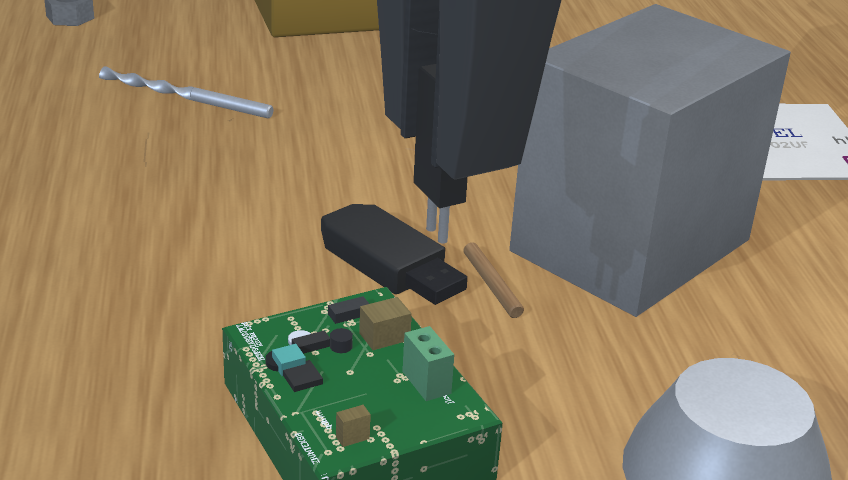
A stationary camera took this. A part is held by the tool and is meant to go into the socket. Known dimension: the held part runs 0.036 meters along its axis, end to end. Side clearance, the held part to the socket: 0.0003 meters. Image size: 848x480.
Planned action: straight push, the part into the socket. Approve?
Yes. It's lined up and straight, so guide it straight in.
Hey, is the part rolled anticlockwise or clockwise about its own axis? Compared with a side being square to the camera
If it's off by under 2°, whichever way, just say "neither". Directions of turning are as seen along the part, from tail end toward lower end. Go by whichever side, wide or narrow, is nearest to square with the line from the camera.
anticlockwise
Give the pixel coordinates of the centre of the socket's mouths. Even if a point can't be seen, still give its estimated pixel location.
(429, 343)
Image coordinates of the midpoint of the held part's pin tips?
(436, 234)
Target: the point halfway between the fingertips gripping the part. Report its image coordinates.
(450, 145)
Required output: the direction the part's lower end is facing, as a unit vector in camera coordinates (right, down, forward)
[-0.05, 0.85, 0.53]
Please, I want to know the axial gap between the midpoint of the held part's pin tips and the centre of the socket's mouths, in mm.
28
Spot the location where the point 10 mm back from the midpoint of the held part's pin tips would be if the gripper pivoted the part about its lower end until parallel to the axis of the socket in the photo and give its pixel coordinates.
(439, 193)
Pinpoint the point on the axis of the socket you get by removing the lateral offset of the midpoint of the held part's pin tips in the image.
(436, 234)
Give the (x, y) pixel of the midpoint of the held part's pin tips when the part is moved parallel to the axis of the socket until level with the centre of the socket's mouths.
(429, 344)
